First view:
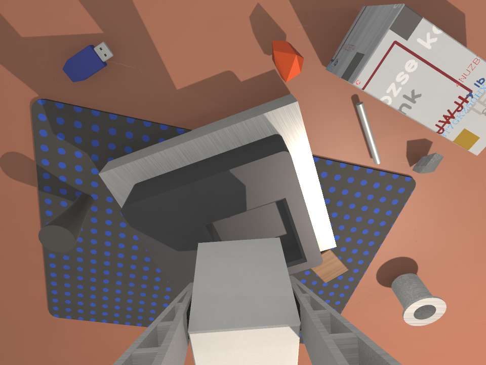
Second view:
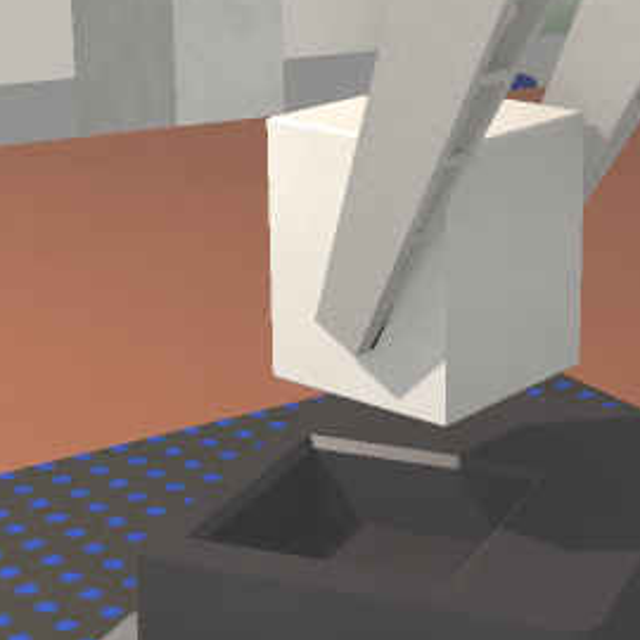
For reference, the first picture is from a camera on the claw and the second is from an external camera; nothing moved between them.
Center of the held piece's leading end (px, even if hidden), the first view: (240, 269)
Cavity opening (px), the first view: (256, 244)
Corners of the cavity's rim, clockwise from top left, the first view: (204, 227), (283, 201), (303, 260), (233, 281)
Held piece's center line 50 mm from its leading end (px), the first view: (246, 361)
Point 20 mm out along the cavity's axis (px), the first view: (259, 267)
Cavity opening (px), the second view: (375, 501)
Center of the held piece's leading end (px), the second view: (428, 371)
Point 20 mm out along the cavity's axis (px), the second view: (374, 403)
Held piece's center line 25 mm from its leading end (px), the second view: (428, 246)
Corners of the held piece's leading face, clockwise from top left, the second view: (277, 377), (414, 324), (575, 365), (444, 427)
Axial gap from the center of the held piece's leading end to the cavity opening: 24 mm
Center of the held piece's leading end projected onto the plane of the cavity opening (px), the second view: (428, 489)
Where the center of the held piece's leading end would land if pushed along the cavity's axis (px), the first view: (239, 240)

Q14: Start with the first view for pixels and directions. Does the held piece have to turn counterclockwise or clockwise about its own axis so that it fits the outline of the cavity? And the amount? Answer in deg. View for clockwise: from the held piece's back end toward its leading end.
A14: Counterclockwise, 17°

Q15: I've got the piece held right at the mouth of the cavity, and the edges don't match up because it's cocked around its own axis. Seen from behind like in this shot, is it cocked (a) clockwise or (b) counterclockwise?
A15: a

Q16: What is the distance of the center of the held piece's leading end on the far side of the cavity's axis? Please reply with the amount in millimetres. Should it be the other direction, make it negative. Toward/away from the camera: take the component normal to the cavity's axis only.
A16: -5

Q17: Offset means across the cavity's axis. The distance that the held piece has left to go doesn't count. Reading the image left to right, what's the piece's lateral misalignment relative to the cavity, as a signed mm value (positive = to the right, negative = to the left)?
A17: -10 mm

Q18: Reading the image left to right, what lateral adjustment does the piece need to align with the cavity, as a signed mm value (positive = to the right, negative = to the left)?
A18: +10 mm

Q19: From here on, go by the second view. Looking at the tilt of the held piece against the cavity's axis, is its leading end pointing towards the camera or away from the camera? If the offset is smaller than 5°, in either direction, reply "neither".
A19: neither
